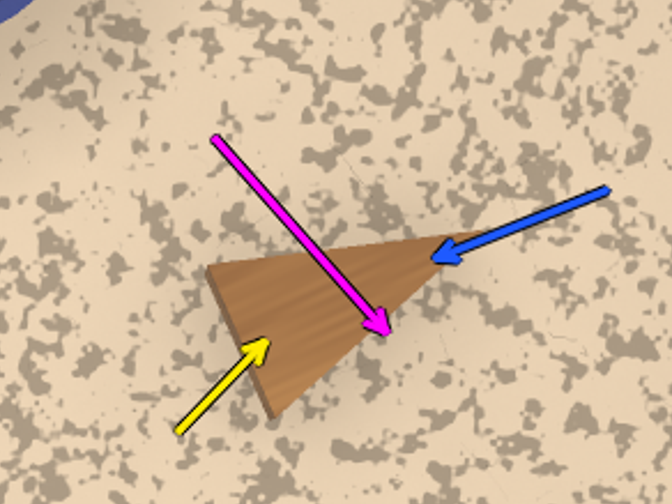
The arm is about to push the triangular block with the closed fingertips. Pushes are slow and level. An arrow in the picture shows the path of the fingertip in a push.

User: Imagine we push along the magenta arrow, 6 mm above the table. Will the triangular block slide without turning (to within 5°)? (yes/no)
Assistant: no
